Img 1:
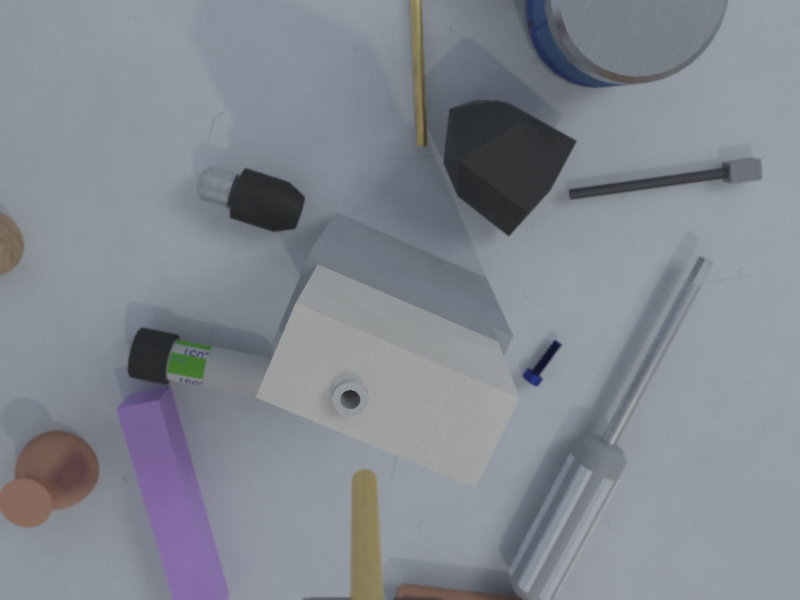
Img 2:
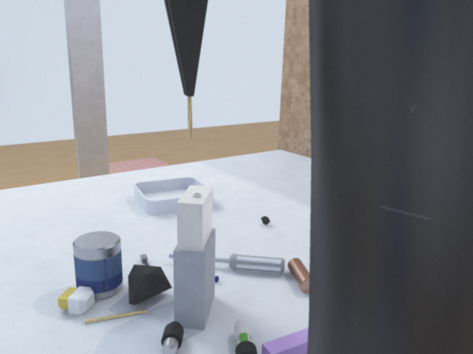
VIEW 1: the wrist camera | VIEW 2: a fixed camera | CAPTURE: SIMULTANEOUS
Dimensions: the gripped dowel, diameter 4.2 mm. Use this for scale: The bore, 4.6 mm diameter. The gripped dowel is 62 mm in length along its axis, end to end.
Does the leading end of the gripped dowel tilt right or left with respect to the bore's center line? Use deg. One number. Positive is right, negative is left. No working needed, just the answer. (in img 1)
-3
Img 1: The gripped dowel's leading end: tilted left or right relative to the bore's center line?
left
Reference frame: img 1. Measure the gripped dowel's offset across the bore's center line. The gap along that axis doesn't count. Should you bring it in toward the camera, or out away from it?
Out away from it
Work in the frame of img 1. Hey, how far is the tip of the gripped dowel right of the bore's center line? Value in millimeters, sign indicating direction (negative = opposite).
5.1
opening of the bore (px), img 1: (350, 399)
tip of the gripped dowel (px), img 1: (364, 480)
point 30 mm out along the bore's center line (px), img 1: (339, 452)
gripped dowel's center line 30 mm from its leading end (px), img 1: (366, 577)
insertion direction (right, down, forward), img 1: [0.00, -0.22, 0.98]
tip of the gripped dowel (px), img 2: (190, 138)
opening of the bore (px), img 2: (197, 194)
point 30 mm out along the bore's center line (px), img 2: (197, 164)
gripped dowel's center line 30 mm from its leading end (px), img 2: (189, 106)
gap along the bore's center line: 54.0 mm
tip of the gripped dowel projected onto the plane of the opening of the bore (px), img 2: (190, 192)
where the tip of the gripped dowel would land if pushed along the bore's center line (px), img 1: (376, 378)
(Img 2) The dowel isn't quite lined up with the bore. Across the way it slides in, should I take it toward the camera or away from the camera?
toward
